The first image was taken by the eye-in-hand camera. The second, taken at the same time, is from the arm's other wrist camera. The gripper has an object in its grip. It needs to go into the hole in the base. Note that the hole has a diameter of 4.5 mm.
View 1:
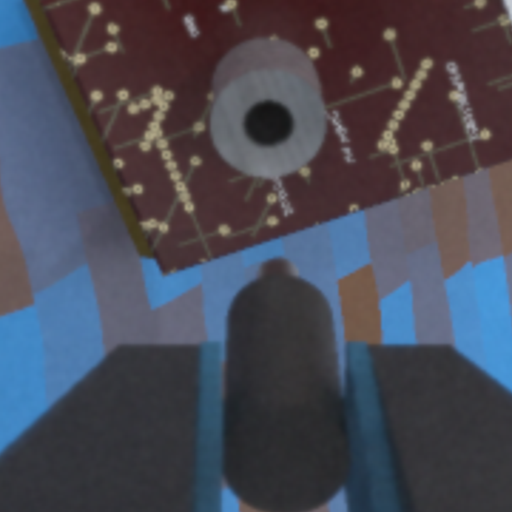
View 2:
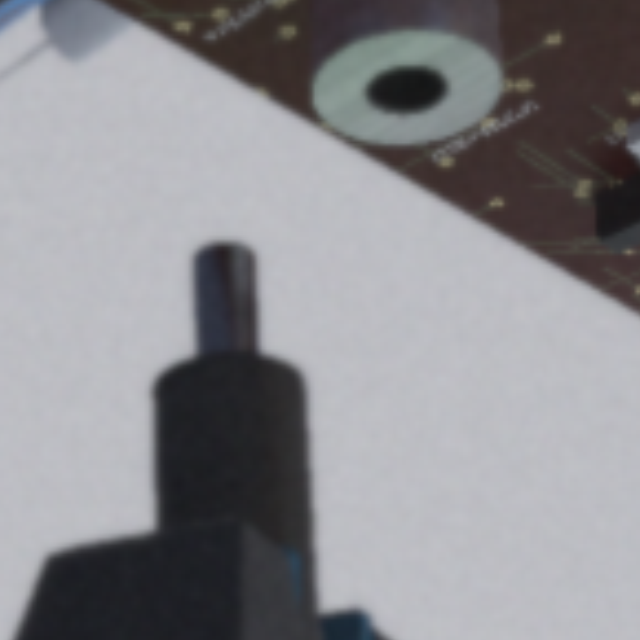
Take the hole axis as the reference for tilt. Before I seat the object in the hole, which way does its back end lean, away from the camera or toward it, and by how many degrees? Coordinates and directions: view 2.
Toward the camera, by 2 degrees.
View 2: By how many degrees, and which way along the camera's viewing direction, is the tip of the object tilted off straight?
2° away from the camera
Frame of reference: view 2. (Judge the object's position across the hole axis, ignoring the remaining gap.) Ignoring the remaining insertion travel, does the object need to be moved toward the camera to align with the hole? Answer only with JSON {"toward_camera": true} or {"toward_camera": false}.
{"toward_camera": true}
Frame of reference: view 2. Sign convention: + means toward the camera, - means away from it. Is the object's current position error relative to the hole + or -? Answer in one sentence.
The error is -.
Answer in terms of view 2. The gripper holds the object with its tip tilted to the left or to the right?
The tip is tilted to the left.
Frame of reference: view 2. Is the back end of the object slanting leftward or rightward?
It slants rightward.
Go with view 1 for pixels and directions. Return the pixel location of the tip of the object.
x=277, y=276
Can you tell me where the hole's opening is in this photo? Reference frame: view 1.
x=268, y=124
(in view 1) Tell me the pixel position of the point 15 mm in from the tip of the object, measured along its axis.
x=281, y=356
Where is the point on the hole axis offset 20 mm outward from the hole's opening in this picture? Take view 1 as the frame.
x=276, y=214
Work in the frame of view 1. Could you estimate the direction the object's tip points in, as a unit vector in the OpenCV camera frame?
[0.02, -0.34, 0.94]
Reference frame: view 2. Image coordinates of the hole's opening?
x=406, y=90
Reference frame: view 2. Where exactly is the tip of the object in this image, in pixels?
x=224, y=257
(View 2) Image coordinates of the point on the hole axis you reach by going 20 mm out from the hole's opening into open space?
x=418, y=395
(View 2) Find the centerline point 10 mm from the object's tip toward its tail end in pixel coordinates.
x=229, y=402
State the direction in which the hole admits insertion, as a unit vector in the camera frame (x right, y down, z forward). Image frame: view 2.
[0.00, -0.96, 0.29]
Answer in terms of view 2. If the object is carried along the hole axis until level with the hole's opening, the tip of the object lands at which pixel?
x=223, y=149
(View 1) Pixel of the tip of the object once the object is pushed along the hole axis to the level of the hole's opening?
x=274, y=239
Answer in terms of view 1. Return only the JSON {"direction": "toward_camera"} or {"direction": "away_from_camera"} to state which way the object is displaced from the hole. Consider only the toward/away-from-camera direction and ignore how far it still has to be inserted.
{"direction": "away_from_camera"}
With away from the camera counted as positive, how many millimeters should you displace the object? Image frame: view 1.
-12.4 mm
